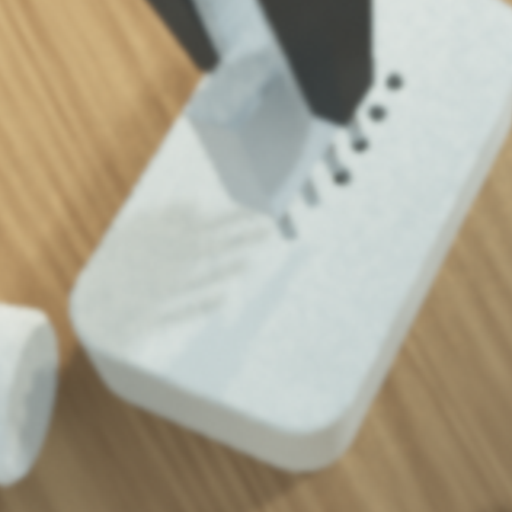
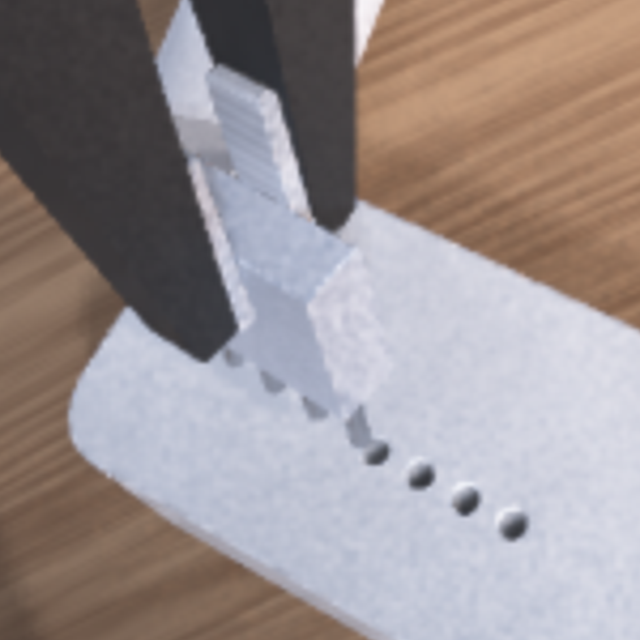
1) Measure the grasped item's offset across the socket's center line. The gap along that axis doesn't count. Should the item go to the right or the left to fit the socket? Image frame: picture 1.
It should go to the right.
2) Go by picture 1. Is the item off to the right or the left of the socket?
It's off to the left.
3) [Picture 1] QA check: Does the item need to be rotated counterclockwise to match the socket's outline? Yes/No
Yes
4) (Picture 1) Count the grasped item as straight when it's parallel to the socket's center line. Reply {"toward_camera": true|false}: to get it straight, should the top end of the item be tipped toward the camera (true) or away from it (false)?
{"toward_camera": true}
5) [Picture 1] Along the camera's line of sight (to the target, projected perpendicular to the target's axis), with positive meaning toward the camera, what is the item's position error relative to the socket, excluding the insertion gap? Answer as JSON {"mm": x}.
{"mm": 12}
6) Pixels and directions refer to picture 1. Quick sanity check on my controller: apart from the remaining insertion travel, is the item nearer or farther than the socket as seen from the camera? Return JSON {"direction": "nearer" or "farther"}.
{"direction": "nearer"}
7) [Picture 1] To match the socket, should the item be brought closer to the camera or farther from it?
Farther
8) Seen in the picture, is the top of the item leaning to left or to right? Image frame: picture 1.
left
